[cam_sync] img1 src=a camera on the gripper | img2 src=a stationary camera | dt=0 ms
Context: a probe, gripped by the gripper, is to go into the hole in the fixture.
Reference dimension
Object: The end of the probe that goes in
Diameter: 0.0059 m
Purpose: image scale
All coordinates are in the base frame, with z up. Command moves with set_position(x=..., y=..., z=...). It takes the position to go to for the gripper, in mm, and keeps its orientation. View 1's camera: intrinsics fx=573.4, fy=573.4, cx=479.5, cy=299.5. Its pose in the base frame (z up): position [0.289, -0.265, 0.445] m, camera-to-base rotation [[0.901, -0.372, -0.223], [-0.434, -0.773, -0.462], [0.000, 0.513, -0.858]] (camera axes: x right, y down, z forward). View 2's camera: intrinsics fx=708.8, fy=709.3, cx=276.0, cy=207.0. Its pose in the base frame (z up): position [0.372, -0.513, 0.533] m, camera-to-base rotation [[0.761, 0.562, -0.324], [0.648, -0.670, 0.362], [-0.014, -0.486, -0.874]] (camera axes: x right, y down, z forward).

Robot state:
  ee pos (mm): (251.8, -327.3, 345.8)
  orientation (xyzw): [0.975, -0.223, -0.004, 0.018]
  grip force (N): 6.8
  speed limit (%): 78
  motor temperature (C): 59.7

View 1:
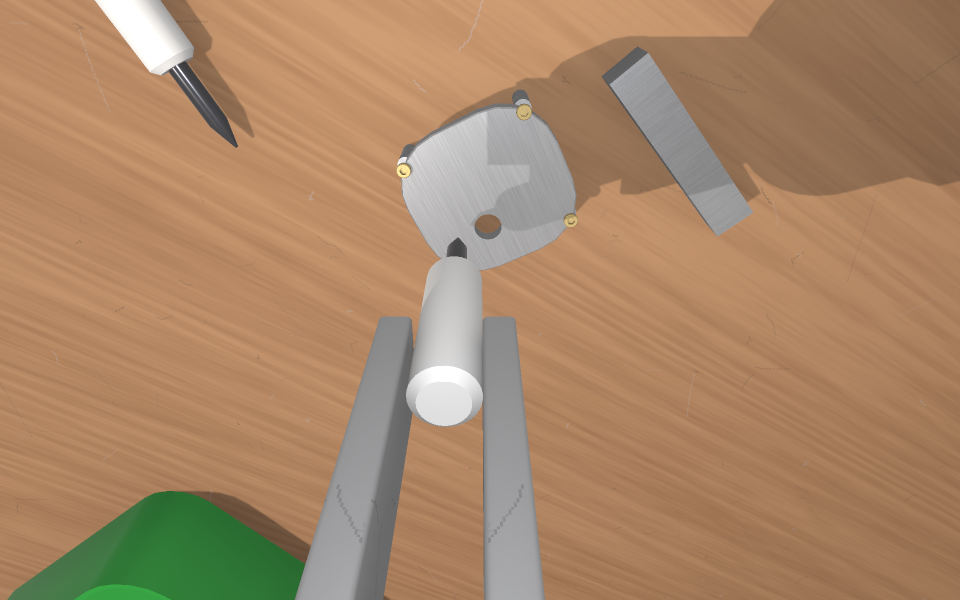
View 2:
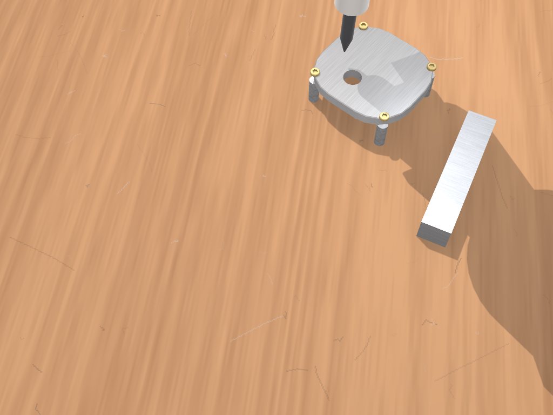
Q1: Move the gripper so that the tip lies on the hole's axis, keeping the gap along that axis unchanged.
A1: set_position(x=260.2, y=-331.1, z=345.8)
